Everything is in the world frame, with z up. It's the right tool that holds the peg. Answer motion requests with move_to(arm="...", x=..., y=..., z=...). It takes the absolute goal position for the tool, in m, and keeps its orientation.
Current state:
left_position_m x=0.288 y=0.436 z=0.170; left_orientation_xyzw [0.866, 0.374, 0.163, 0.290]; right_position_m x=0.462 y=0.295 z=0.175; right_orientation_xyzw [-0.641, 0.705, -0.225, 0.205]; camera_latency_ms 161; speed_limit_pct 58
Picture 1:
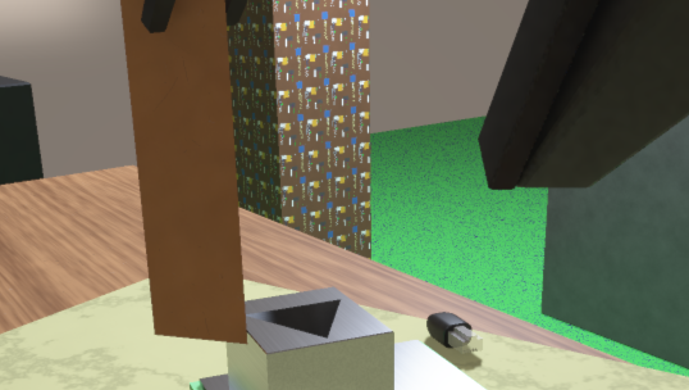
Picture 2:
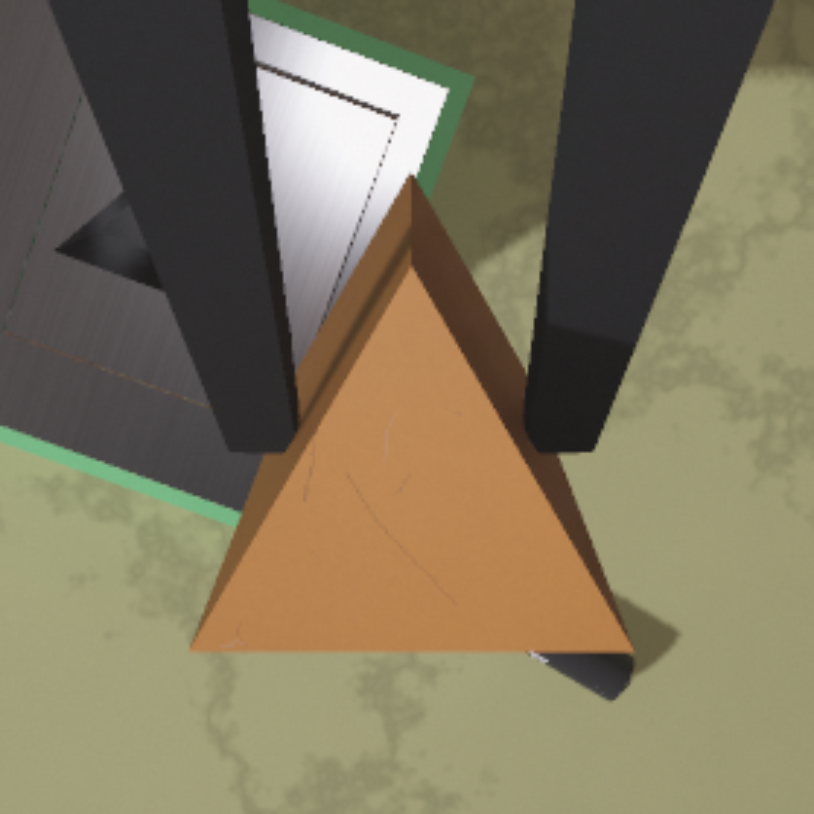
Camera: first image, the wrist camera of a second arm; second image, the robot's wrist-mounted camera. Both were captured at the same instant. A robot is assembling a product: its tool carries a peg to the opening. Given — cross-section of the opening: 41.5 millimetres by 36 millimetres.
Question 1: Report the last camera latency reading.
161 ms

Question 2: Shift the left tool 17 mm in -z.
move_to(arm="left", x=0.288, y=0.436, z=0.153)
